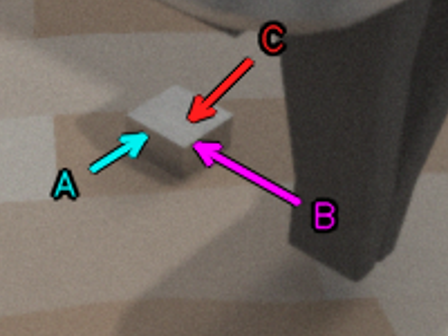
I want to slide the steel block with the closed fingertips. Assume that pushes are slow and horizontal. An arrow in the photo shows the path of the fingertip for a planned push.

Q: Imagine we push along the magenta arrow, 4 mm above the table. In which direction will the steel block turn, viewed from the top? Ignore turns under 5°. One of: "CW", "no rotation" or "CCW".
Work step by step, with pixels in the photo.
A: The push goes from (297, 201) to (198, 146).
In the photo, it goes mostly left.
The center of mass is at (178, 131).
The push's line passes through the center of mass.
Pushing left, through the center of mass, slides it with almost no turn.
Answer: no rotation
